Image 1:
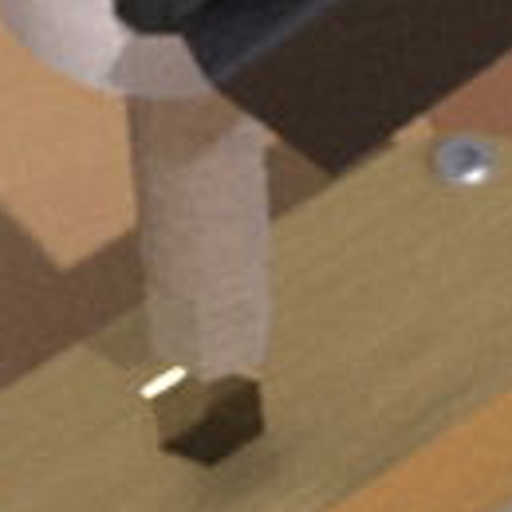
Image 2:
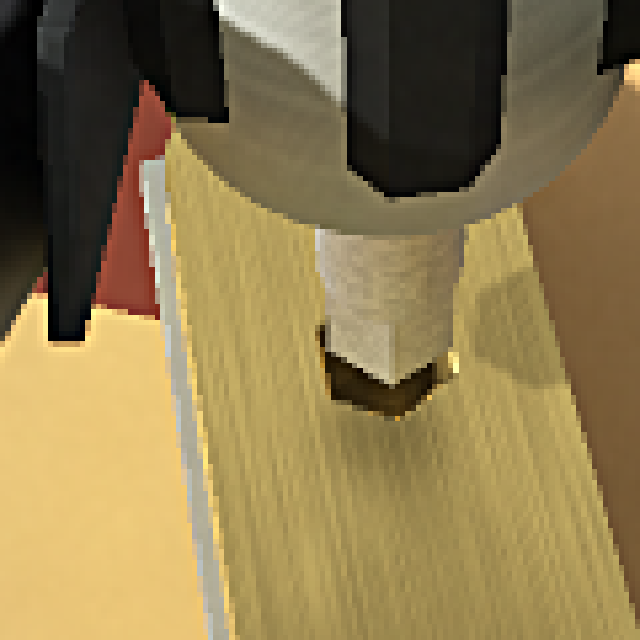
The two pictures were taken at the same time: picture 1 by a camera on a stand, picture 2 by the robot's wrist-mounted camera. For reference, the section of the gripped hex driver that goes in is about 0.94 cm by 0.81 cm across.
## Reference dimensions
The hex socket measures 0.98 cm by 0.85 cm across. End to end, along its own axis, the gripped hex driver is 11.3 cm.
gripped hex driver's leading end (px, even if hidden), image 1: (212, 337)
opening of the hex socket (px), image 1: (205, 411)
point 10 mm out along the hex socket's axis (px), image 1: (187, 325)
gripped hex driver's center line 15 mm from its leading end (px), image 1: (200, 200)
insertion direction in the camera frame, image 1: [0.14, 0.79, 0.60]
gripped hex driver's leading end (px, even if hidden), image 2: (390, 318)
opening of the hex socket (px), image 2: (385, 349)
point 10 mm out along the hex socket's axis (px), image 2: (388, 274)
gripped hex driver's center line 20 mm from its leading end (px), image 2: (390, 174)
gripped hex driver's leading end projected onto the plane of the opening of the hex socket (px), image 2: (388, 372)
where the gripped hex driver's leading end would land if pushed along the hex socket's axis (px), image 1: (224, 400)
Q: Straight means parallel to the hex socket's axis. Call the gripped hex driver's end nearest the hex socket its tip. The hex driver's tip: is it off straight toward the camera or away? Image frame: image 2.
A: Away, by 4°.
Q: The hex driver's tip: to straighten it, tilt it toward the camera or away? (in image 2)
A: Toward, by 4°.
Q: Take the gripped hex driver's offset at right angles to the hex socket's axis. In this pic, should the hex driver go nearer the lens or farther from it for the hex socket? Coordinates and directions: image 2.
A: Farther
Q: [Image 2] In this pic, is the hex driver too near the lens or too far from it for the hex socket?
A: Too near
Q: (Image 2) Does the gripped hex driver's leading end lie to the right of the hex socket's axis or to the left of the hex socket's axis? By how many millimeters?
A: right, 0.3 mm
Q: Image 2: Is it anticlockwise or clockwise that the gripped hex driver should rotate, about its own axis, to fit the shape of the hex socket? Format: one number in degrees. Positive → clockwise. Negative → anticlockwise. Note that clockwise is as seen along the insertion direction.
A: -12
